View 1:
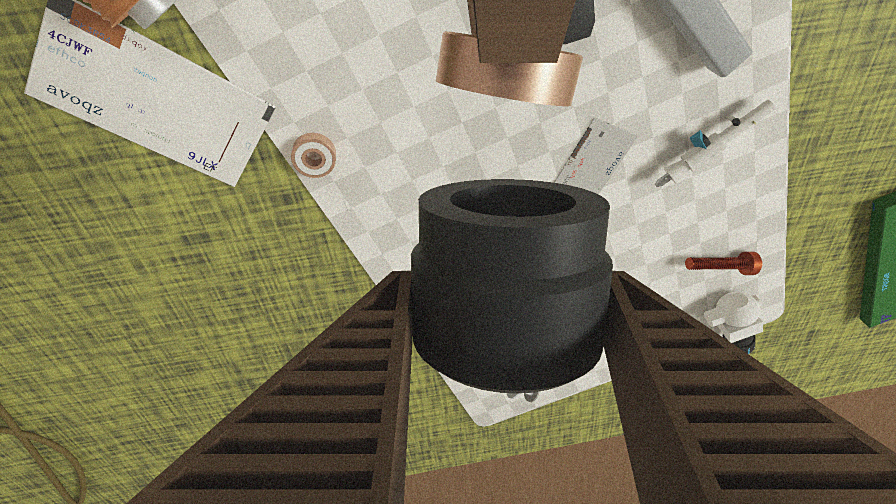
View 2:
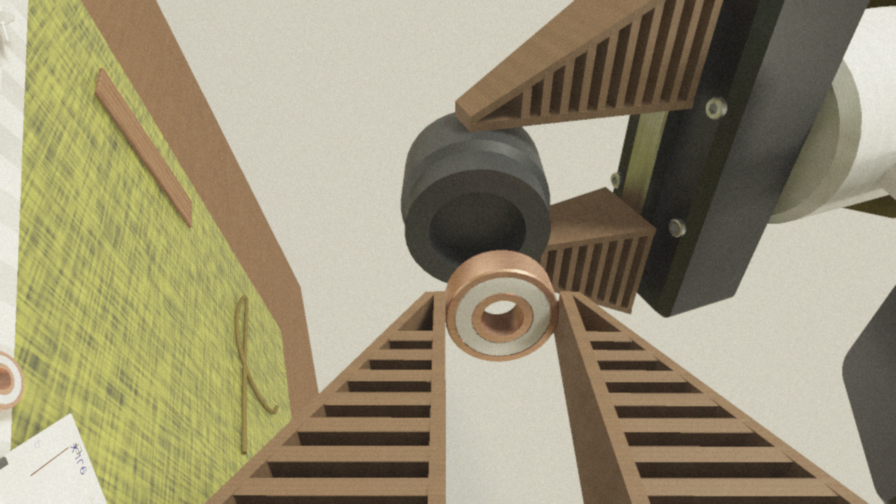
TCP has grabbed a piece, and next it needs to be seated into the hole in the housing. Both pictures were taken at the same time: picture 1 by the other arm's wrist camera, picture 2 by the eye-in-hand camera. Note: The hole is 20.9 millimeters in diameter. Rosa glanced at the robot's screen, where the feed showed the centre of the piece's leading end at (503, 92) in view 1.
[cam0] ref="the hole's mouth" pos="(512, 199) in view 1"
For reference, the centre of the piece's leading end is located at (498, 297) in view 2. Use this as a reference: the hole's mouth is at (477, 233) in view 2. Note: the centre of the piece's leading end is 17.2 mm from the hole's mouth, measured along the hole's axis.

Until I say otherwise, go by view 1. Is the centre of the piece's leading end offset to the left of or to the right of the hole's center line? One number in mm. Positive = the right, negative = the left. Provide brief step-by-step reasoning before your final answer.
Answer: Leading end at (503, 92), hole at (512, 199)
Gap along the axis ≈ 17.2 mm
Pushed straight in, it lands at (499, 204)
Its miss has a component of 12.8 px to the left
Scale that way ≈ 6.13 px/mm
Offset = 12.8 / 6.13 = 2.1 mm
Final answer: -2.1
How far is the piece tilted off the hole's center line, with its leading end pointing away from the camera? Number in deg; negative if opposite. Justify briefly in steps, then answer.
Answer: Leading end at (503, 92)
10 mm back along its center line: (517, 20)
If it were straight, that would be at (505, 19)
The difference has a component of 0.1 px nearer to the camera
At about 0.54 px/mm, that's 0.1 / 0.54 = 0.2 mm
Its rear end leans asin(0.2 / 10) = 1° that way, so its leading end points further from the camera
Final answer: 1
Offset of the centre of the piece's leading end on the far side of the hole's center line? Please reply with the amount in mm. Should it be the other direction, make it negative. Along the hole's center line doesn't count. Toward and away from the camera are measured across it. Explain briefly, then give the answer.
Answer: View 1: leading end at (503, 92), hole at (512, 199)
View 2: leading end at (498, 297), hole at (477, 233)
Let g be the gap along the axis, d the offset away from view 1's camera, and s the offset to the right in view 1
s ≈ -2.1 mm
In view 1 it looks 15.8 mm out along the axis: 0.97 g + 0.25 d = 15.8
In view 2 it looks 2.9 mm across the axis (right is positive): -0.98 d + 0.2 s = 2.9
Solving: g = 17.2 mm, d = -3.4 mm
Final answer: -3.4
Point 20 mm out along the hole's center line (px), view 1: (517, 72)
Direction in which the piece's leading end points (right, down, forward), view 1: [-0.16, 0.91, 0.37]
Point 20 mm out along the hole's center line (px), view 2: (482, 298)
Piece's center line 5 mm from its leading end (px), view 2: (501, 312)
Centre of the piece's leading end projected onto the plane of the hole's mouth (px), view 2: (491, 242)
